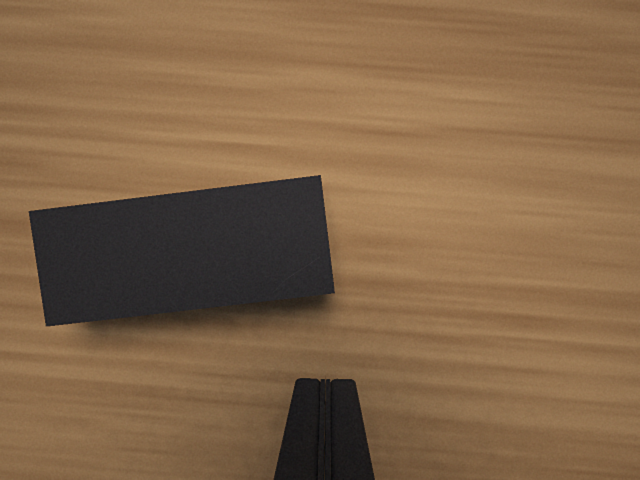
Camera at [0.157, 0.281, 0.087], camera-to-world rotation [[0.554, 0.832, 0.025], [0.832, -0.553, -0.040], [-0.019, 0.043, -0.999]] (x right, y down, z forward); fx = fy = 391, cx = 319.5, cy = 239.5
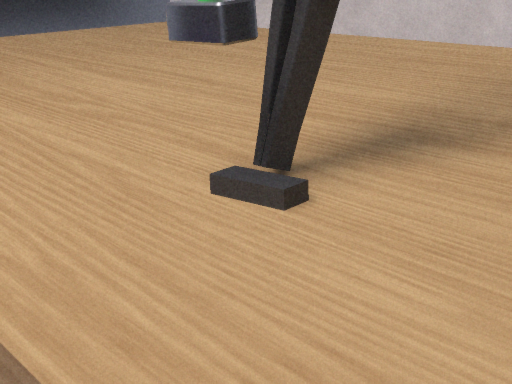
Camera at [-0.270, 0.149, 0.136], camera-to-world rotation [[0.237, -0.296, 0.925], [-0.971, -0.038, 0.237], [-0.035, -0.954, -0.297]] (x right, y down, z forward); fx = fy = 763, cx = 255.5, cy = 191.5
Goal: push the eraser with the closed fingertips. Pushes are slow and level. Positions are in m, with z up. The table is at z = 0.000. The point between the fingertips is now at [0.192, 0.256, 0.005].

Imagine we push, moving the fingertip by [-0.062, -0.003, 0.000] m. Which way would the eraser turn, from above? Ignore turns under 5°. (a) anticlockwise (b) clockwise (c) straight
a

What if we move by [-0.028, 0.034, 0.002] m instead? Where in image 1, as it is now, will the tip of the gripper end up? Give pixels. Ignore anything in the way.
[386, 226]
